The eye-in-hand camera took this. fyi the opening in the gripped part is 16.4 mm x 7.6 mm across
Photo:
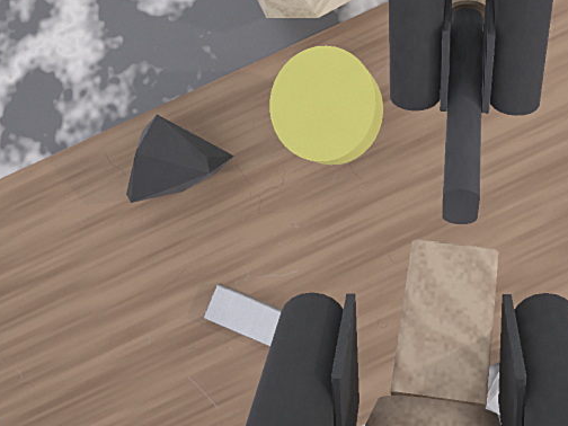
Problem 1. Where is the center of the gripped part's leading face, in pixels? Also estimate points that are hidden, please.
[453, 266]

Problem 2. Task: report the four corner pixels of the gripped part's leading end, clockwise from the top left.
[412, 238], [499, 248], [489, 291], [414, 282]

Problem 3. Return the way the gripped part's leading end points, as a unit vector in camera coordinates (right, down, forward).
[0.13, -0.84, 0.53]

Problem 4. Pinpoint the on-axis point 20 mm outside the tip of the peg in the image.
[457, 305]

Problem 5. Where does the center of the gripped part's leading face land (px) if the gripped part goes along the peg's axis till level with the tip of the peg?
[457, 176]

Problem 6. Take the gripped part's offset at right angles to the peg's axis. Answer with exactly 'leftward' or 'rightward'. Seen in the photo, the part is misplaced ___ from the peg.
leftward

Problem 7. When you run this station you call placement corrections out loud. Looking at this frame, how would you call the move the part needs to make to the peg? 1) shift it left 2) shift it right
2

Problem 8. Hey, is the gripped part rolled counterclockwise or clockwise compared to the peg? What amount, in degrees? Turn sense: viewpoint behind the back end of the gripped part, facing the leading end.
0.0 deg

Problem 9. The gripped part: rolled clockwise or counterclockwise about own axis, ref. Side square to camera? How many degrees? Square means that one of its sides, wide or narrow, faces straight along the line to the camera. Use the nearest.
counterclockwise, 0.8 deg

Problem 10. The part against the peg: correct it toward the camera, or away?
away

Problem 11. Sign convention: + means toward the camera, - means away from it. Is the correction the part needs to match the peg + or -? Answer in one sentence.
The correction is -.

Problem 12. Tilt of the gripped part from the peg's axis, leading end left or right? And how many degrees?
right, 4.0 deg

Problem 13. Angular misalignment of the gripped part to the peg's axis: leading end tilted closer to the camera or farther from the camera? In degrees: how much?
closer, 2.3 deg

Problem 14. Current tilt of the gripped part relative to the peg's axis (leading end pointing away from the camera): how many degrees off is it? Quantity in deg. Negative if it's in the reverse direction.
-2.3
